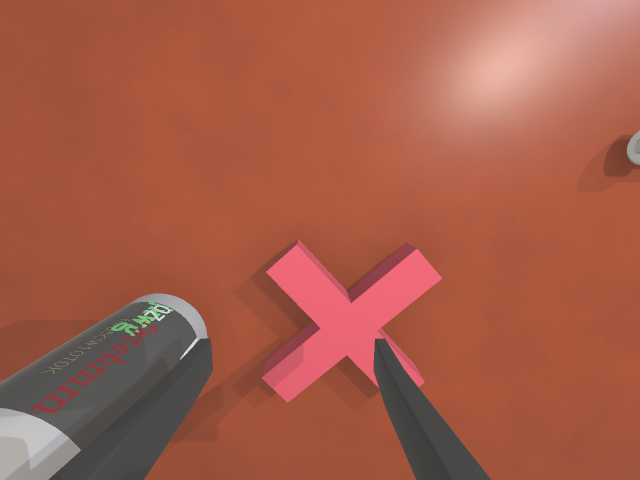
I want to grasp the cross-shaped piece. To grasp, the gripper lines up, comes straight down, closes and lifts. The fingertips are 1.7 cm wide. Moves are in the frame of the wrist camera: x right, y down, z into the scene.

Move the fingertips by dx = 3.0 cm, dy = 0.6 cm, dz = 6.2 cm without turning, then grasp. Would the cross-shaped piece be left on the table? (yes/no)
no

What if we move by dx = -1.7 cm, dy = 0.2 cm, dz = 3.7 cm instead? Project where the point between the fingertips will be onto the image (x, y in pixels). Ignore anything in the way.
(270, 332)

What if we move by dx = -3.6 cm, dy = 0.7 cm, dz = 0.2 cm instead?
(218, 368)
